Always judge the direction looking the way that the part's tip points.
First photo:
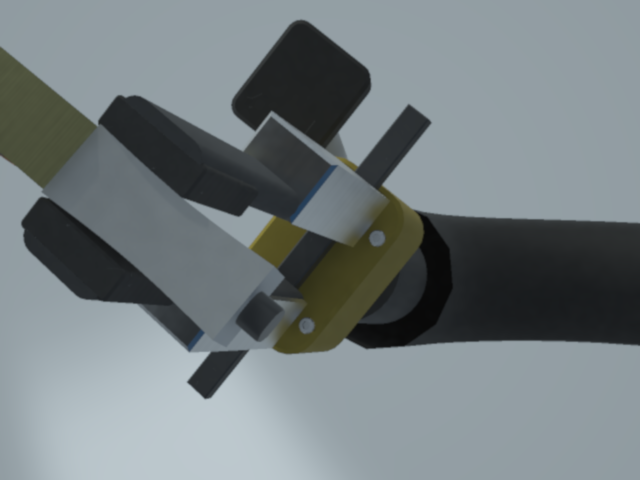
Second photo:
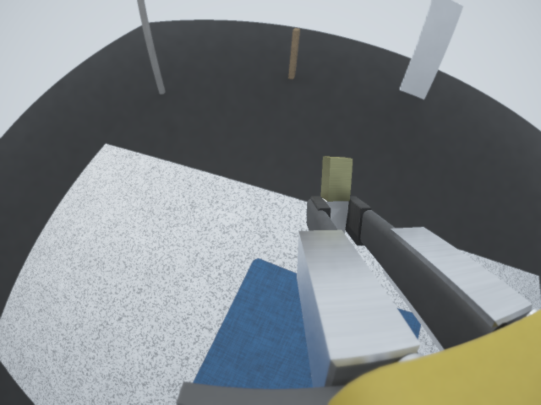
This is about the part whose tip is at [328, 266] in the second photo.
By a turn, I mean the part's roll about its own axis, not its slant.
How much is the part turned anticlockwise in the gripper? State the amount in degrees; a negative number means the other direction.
+10
